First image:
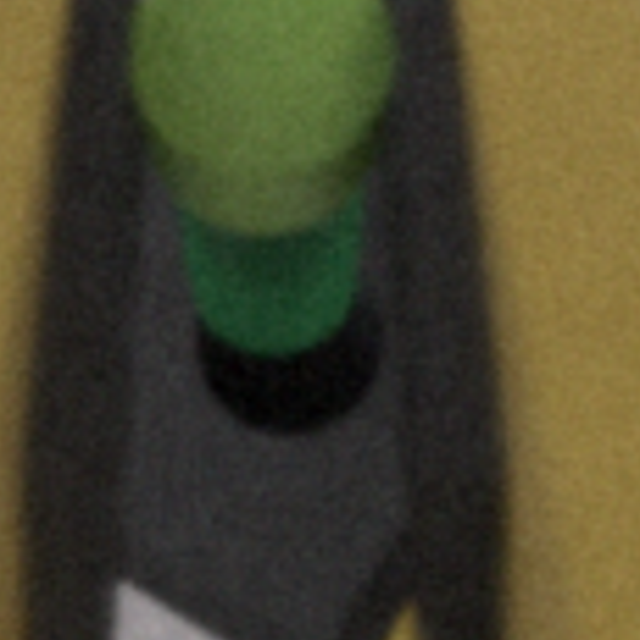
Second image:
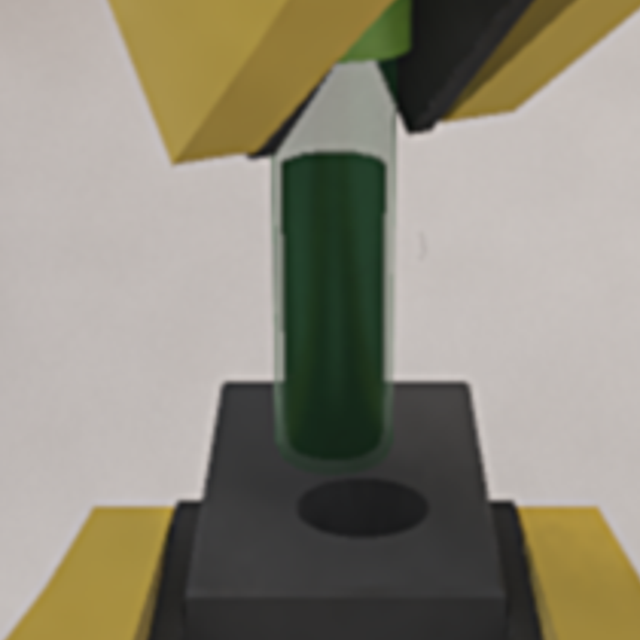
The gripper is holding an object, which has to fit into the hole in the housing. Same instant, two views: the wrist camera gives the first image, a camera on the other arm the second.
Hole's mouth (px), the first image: (289, 339)
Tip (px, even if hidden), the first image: (273, 271)
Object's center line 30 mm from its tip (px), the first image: (263, 97)
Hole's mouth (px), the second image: (362, 507)
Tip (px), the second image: (334, 451)
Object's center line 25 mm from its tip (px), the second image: (333, 93)
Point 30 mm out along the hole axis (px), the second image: (364, 71)
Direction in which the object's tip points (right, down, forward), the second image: [0.00, 0.92, 0.40]
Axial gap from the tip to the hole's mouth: 3 mm
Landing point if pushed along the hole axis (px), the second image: (334, 495)
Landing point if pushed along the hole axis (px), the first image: (273, 288)
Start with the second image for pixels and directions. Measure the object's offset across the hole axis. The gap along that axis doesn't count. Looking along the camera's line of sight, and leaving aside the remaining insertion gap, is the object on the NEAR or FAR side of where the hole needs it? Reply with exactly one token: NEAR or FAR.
FAR
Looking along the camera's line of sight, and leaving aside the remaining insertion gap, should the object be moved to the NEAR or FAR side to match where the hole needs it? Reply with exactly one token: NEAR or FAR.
NEAR
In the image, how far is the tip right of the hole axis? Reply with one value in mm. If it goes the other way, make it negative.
-2
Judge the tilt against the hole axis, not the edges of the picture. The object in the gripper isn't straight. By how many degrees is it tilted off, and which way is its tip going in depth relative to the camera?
2°, tip away from the camera
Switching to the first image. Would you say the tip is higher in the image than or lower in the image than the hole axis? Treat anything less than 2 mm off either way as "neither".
Higher
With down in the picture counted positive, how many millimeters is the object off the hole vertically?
-2 mm
